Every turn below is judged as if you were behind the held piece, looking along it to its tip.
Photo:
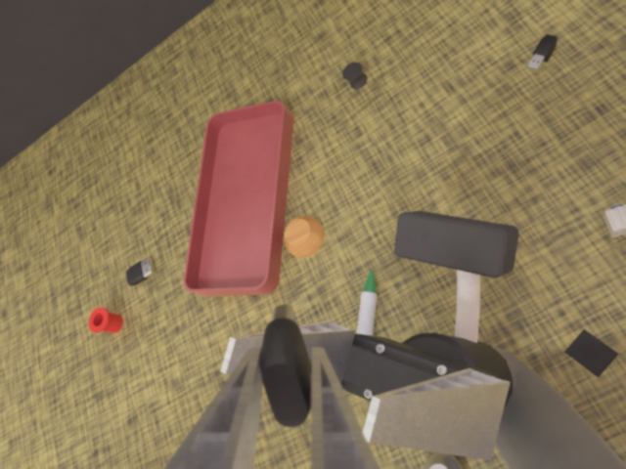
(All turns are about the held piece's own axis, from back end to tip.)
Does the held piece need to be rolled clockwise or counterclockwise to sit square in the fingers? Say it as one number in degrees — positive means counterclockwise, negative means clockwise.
-15
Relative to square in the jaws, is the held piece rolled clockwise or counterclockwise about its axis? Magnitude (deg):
counterclockwise, 15°
